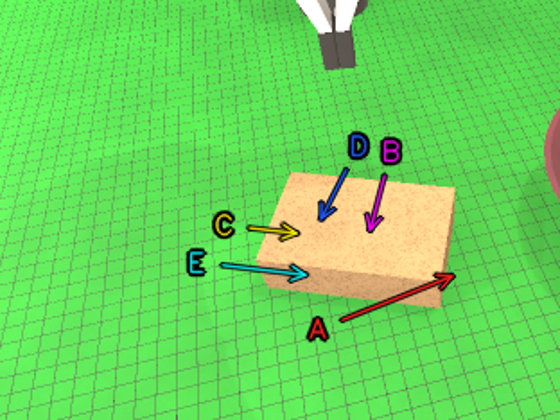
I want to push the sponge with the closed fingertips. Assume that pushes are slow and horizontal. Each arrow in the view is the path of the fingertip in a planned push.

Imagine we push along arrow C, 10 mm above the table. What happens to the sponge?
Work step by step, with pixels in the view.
The push goes from (249, 228) to (296, 233).
In the view, it goes mostly right.
The center of mass is at (362, 237).
The push's line passes through the center of mass.
Pushing right, through the center of mass, slides it with almost no turn.
Answer: It slides along with almost no turn.
